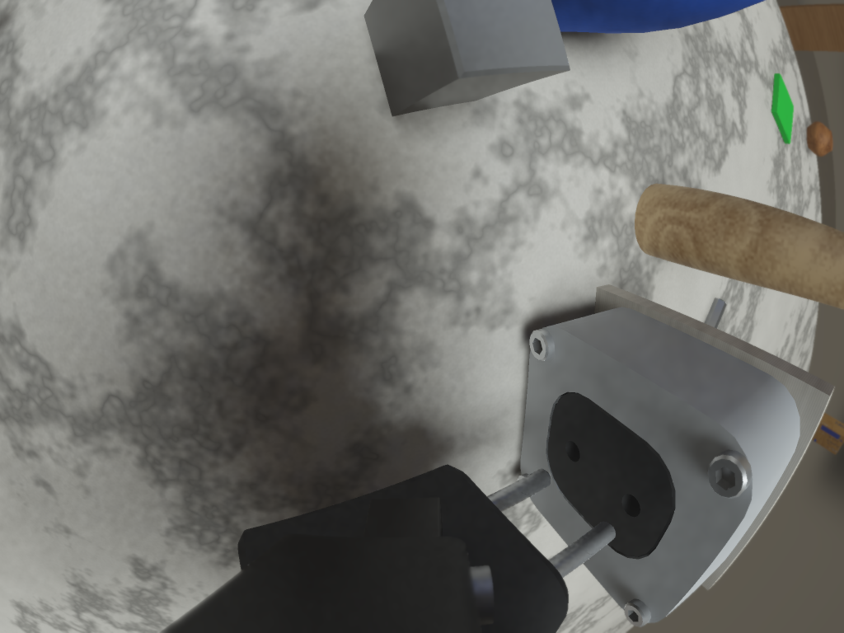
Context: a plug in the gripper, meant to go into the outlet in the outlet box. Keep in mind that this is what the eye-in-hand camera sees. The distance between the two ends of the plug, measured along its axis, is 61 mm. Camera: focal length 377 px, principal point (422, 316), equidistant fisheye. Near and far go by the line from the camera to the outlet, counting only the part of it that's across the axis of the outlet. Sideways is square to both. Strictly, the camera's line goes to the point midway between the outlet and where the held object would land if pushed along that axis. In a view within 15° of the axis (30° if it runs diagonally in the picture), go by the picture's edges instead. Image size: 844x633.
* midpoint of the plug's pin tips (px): (575, 502)
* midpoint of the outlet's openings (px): (600, 477)
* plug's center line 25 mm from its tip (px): (472, 563)
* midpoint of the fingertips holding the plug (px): (416, 566)
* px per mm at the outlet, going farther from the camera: 2.8
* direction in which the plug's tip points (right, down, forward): [0.89, -0.21, 0.41]
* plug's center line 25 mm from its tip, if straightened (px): (463, 552)
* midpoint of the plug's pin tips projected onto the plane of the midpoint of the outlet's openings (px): (596, 490)

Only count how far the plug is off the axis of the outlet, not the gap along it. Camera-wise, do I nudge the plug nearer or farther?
nearer

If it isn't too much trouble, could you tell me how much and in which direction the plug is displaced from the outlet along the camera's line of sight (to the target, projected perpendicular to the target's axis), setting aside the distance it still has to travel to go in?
3.4 mm away from the camera

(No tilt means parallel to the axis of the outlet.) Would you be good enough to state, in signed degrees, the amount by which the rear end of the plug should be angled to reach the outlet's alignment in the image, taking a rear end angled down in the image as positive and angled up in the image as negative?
-5°

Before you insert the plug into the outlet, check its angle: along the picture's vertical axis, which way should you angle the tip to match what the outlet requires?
Down

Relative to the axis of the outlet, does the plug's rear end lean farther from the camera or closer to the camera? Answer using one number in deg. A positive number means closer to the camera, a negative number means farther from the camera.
+5

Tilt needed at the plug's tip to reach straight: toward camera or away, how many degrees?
Toward, 5°

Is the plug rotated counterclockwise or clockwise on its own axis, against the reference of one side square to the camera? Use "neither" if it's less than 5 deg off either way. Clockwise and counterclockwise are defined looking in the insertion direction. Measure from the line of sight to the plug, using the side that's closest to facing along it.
counterclockwise
